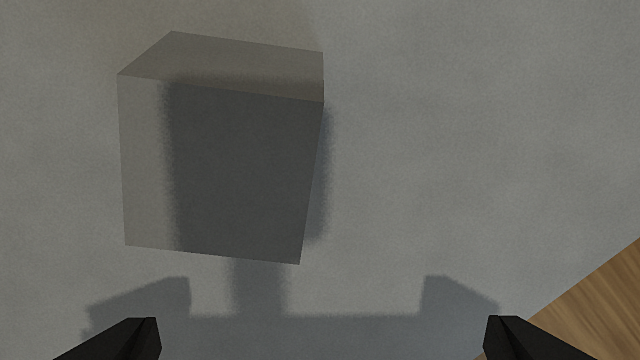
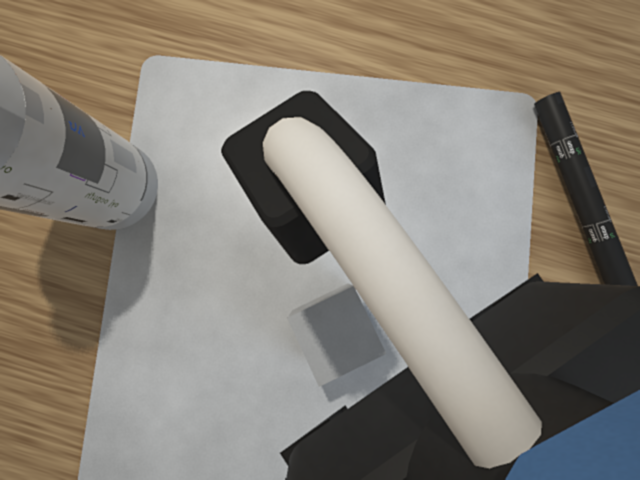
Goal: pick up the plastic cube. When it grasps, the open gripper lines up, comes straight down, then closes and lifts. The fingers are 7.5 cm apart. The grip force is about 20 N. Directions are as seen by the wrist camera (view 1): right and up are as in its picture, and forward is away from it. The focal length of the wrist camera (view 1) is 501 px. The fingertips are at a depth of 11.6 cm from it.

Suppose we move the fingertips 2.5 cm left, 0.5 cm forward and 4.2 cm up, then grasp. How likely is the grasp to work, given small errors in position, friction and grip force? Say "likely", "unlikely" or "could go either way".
likely

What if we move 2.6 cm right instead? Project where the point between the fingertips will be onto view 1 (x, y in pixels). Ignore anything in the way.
(434, 331)

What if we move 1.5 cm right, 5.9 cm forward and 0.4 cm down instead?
(363, 292)
